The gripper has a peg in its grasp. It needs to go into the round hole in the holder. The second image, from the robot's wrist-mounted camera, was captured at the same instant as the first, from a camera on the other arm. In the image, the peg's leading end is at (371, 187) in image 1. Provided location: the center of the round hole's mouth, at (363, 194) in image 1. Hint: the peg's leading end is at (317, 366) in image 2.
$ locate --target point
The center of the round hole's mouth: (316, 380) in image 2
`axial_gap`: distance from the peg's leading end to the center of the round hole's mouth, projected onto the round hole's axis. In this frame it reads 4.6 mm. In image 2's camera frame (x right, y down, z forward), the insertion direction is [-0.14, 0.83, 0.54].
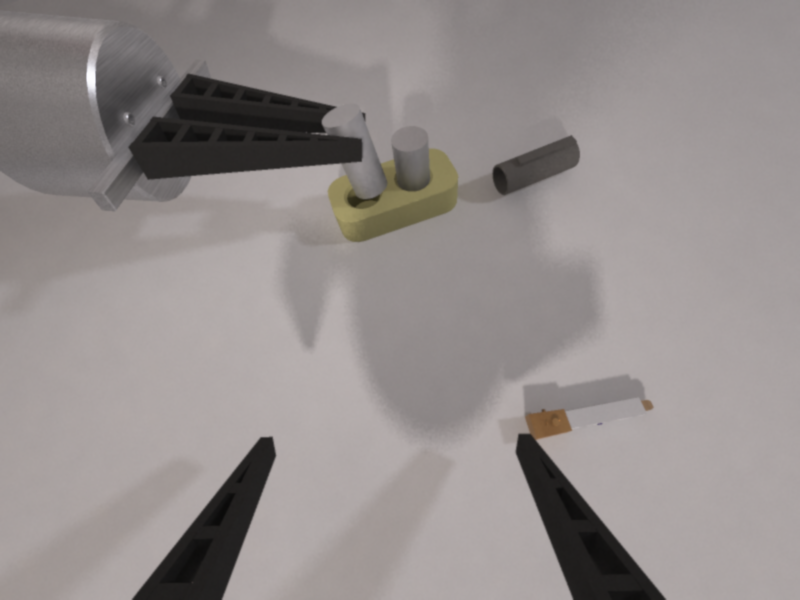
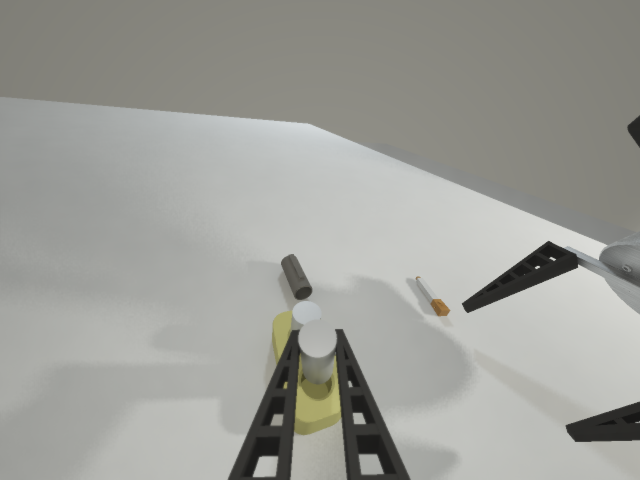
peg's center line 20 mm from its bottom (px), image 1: (357, 155)
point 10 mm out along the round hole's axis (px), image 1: (359, 180)
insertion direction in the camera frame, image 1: [0.11, 0.45, 0.88]
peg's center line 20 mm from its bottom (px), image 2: (317, 354)
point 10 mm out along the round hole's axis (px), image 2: (319, 371)
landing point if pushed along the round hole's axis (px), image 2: (316, 370)
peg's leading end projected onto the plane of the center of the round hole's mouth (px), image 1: (372, 193)

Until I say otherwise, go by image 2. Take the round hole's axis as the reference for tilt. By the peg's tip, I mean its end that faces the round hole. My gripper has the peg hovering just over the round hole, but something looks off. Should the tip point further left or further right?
Further left.

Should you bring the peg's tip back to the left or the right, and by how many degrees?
The left, 5°

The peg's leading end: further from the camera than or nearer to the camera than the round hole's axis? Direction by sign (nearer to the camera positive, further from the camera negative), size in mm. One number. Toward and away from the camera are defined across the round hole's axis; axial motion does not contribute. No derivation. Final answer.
-5.4

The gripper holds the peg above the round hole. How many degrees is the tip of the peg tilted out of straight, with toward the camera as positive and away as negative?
-12°

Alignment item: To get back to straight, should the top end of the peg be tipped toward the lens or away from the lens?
The top end should be tipped 12° away from the lens.

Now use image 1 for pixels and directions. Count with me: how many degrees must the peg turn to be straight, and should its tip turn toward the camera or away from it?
10 degrees, away from the camera.

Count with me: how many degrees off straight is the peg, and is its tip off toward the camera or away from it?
10 degrees, toward the camera.
